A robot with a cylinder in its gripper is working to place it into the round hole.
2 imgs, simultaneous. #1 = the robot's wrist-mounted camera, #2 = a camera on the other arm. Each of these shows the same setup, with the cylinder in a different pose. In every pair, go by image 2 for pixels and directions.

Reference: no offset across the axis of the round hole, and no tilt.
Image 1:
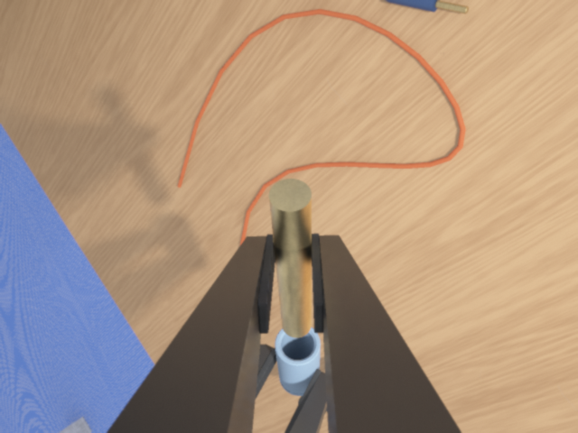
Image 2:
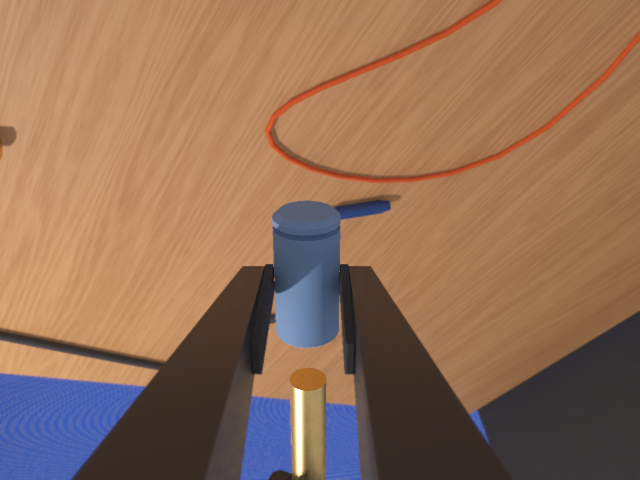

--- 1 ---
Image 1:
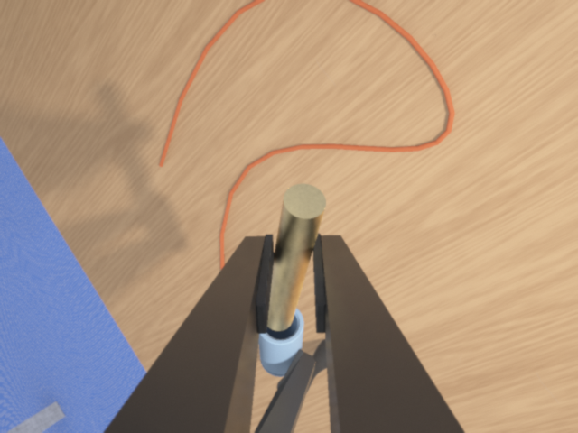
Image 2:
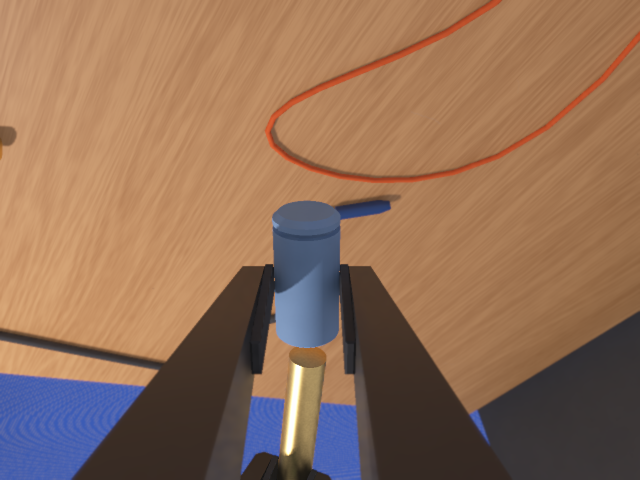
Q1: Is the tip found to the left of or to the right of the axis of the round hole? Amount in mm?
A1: 0.0 mm

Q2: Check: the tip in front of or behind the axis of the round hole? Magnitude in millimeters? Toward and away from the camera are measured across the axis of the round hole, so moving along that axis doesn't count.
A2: In front, 1.7 mm

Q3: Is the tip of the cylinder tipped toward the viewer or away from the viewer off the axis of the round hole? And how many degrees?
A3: Toward, 1 deg
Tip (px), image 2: (307, 356)
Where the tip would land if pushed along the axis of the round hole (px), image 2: (307, 333)

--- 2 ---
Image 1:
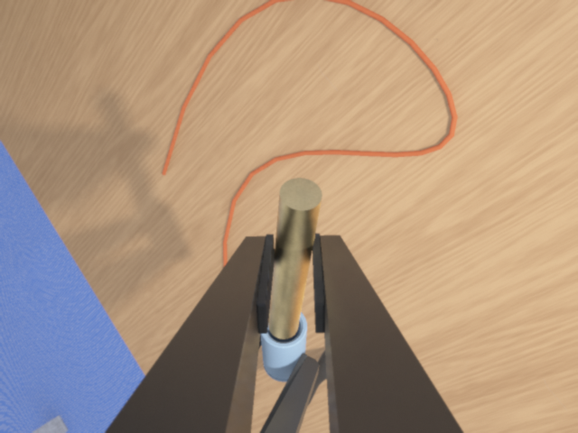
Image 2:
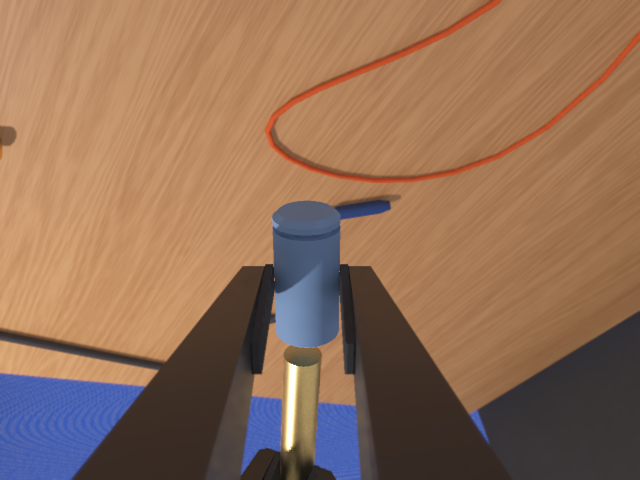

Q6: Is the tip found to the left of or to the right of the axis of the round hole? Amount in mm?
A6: Left, 1.5 mm

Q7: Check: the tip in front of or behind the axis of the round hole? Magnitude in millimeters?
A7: In front, 2.7 mm

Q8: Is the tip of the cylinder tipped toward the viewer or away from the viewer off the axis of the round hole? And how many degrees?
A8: Toward, 2 deg
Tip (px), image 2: (302, 354)
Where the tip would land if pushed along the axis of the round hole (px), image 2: (302, 335)

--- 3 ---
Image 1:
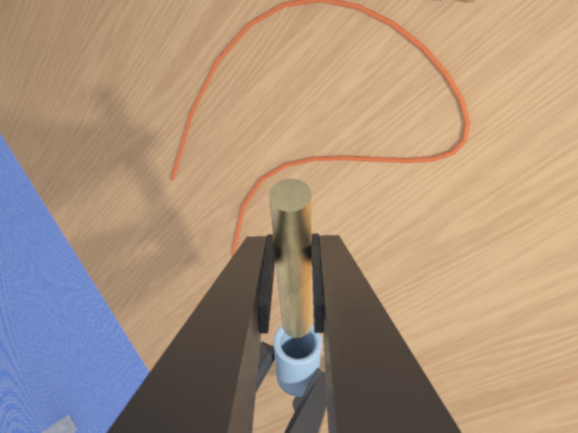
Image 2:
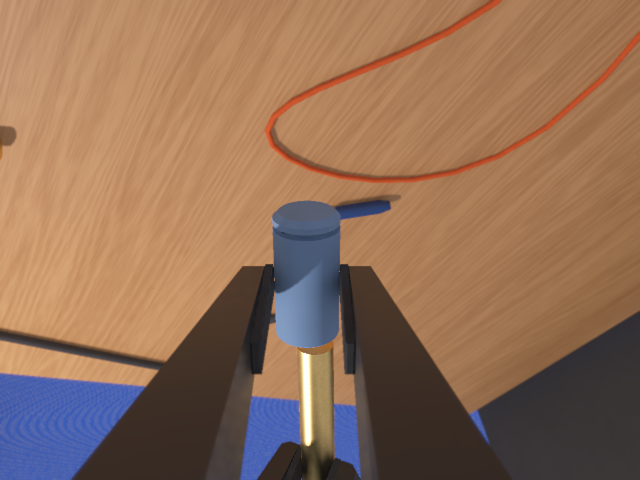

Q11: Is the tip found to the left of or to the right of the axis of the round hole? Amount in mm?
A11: Right, 2.2 mm

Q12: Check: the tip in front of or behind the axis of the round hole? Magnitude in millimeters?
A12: Behind, 3.1 mm

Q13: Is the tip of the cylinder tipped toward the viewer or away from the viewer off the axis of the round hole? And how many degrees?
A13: Away, 1 deg
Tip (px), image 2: (314, 344)
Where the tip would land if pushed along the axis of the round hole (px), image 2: (314, 324)

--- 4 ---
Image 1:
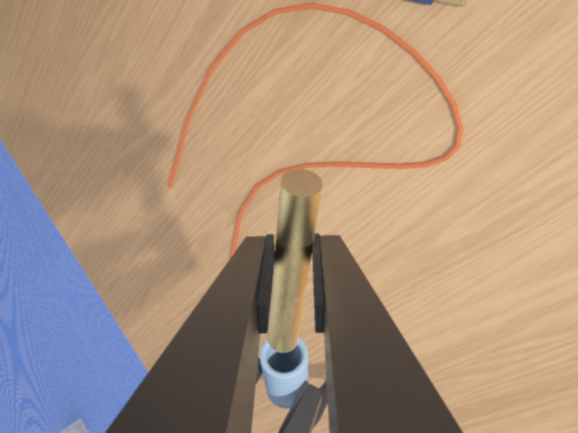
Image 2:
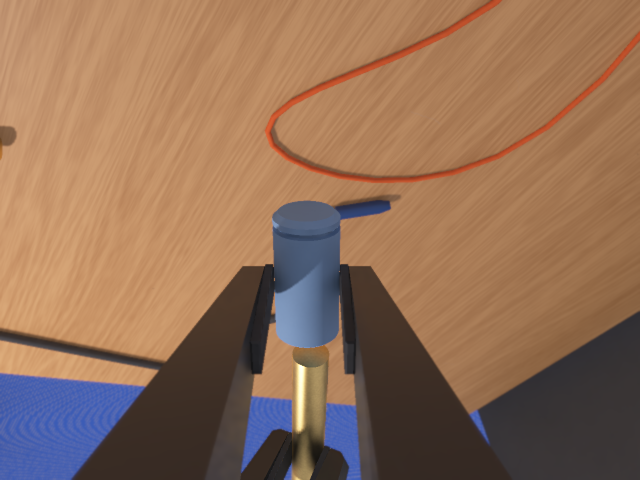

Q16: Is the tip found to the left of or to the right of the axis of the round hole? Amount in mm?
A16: Right, 0.9 mm

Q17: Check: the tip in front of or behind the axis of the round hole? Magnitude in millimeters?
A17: Behind, 1.7 mm

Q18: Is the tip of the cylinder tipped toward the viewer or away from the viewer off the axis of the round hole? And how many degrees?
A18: Toward, 10 deg
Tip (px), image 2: (310, 353)
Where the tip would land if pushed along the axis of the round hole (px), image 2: (310, 327)

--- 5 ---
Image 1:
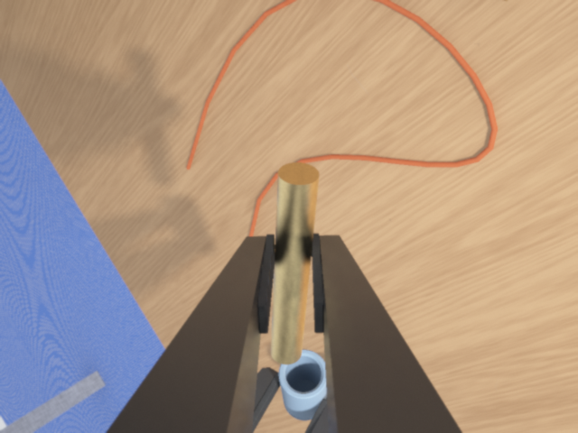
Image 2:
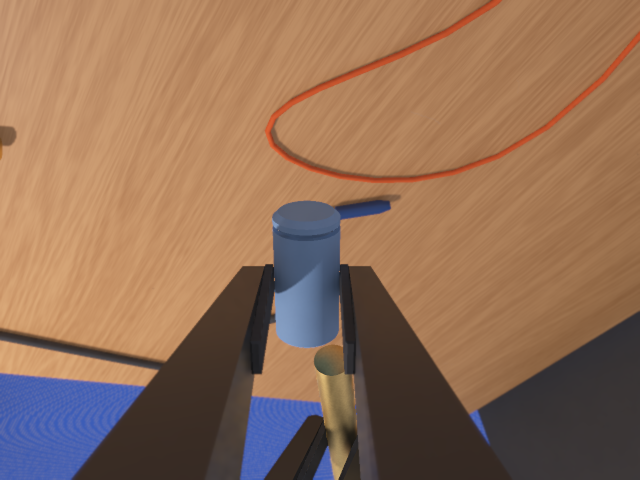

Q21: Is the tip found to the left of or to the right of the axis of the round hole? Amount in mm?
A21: Right, 7.4 mm

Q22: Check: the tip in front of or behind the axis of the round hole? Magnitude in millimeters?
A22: Behind, 0.9 mm

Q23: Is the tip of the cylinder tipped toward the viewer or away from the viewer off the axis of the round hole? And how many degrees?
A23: Toward, 19 deg
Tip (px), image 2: (332, 359)
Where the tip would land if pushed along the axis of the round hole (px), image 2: (332, 328)
